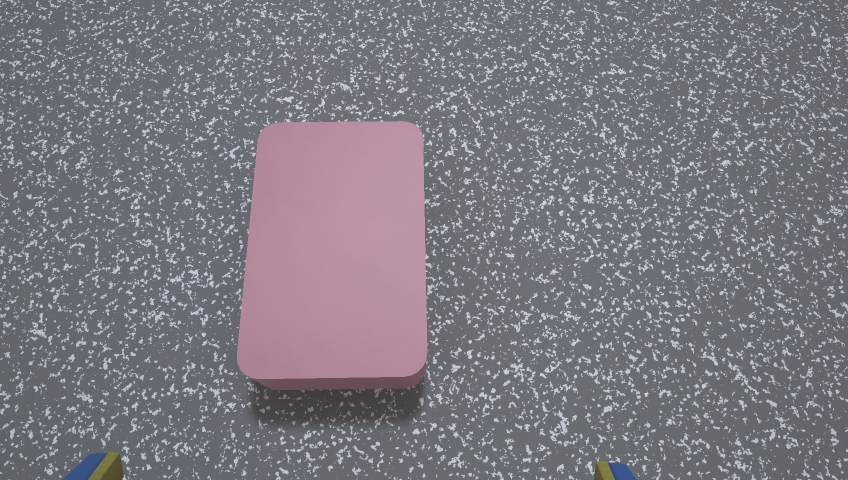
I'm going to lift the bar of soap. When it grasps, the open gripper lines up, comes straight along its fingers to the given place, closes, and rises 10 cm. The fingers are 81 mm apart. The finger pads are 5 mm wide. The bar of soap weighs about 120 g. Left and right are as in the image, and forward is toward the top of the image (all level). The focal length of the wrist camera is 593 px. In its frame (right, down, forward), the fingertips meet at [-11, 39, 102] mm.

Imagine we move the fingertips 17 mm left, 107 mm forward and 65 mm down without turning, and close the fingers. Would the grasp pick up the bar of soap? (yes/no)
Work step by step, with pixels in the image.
Open fingertips: [218, 129] and [457, 134]
Their height above the table: 39 mm
Way in: clear.
Between the pads: nothing. They close 14 mm short of it.
Answer: no

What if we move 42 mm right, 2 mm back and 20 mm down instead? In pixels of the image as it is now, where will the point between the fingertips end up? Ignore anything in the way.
[572, 477]

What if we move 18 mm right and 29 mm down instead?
[453, 467]
